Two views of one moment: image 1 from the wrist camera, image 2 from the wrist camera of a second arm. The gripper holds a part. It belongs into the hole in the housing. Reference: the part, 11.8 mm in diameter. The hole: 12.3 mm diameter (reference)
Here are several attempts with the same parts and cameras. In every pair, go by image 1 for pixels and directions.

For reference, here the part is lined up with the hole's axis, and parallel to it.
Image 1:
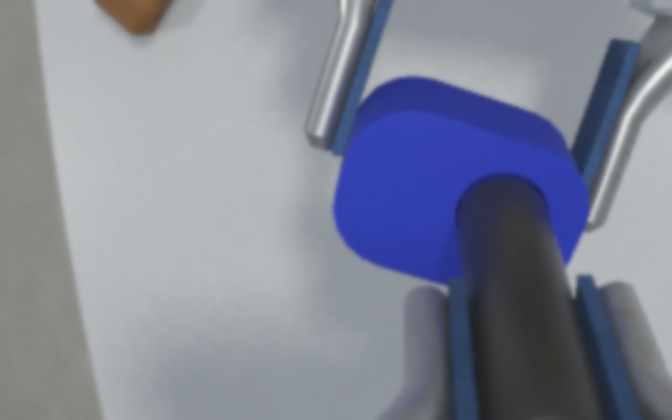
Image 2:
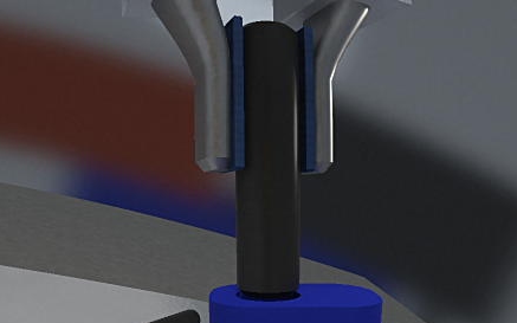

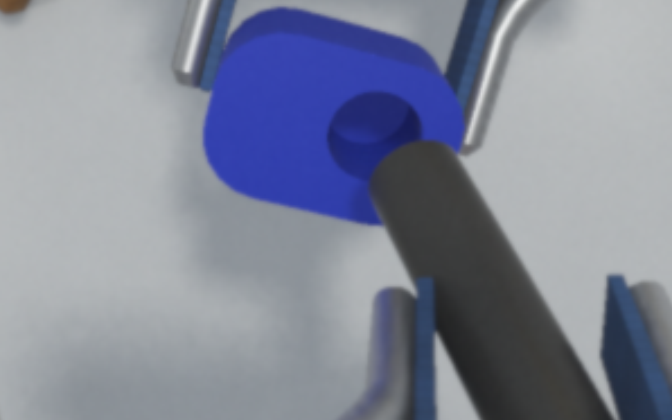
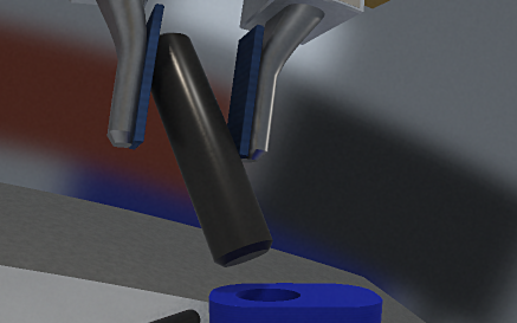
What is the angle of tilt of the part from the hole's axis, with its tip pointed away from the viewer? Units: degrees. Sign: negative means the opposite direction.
-23
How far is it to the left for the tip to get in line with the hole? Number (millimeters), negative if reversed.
2.9
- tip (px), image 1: (410, 170)
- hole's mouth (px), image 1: (375, 137)
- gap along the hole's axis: 6.8 mm

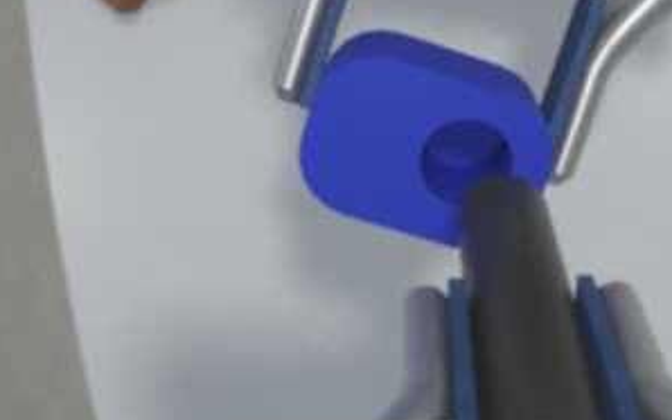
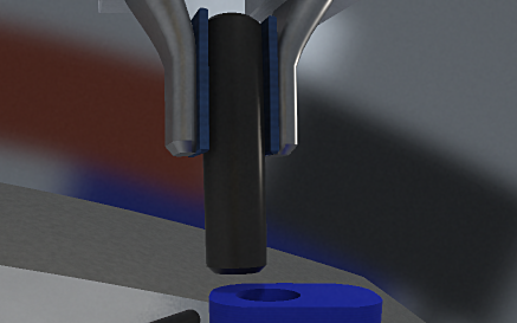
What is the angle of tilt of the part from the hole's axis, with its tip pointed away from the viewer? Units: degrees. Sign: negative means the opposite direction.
-2
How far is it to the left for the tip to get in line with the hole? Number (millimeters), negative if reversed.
3.5
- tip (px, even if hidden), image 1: (502, 211)
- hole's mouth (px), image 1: (466, 163)
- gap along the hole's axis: 3.9 mm

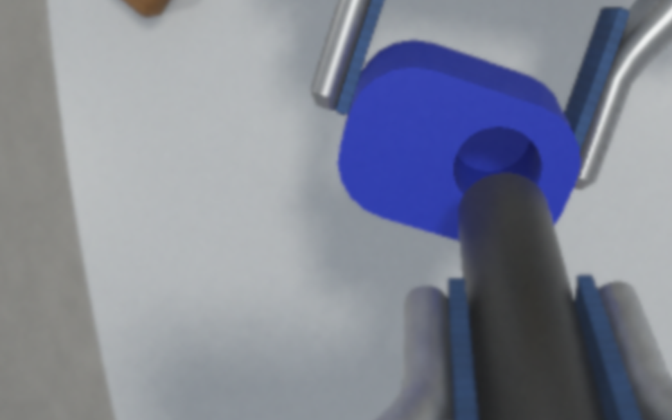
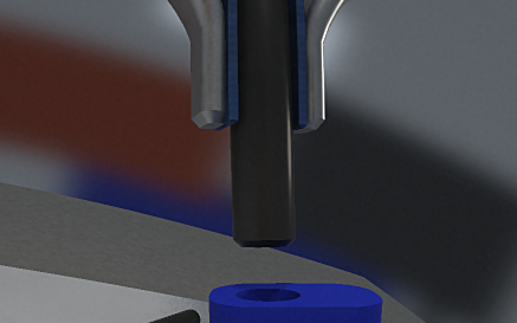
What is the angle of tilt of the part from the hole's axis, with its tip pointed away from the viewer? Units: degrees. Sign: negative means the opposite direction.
-2
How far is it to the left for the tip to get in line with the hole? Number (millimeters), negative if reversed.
-0.5
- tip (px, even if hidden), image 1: (502, 210)
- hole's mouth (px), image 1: (497, 168)
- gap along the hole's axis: 9.0 mm

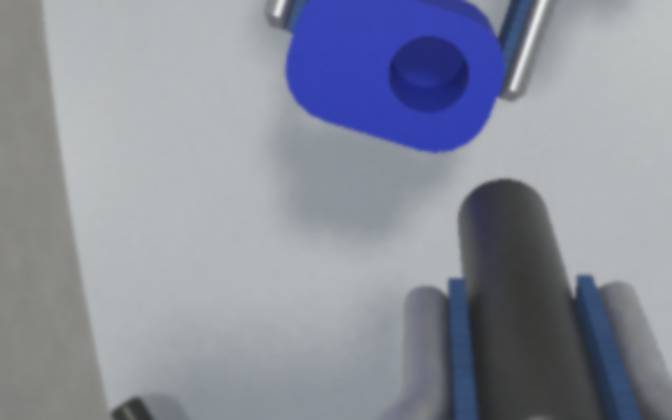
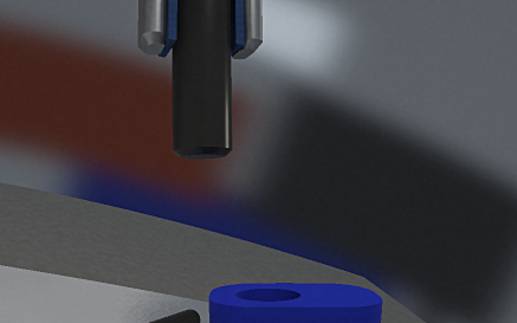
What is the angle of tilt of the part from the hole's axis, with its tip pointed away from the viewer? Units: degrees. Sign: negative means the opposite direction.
0
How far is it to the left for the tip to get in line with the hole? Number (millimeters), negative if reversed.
7.6
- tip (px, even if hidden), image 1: (502, 216)
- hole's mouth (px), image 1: (428, 75)
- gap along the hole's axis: 26.8 mm

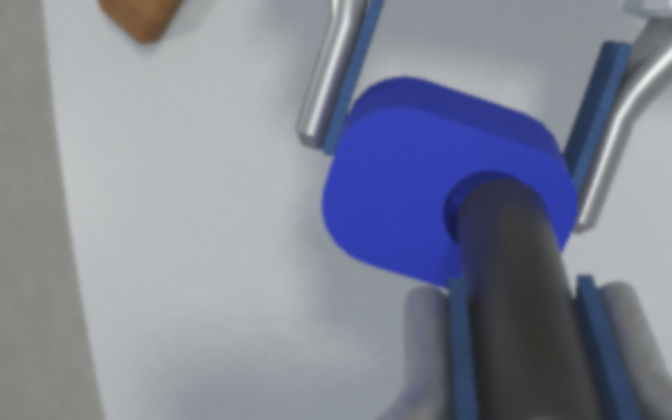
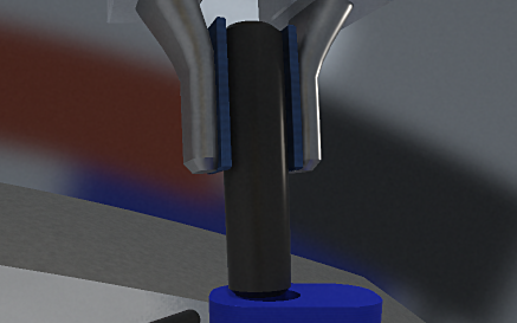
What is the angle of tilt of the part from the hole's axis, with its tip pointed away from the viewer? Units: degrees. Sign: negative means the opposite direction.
-2
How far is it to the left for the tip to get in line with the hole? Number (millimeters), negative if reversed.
1.5
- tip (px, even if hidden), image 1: (502, 216)
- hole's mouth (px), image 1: (489, 214)
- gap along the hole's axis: 0.3 mm
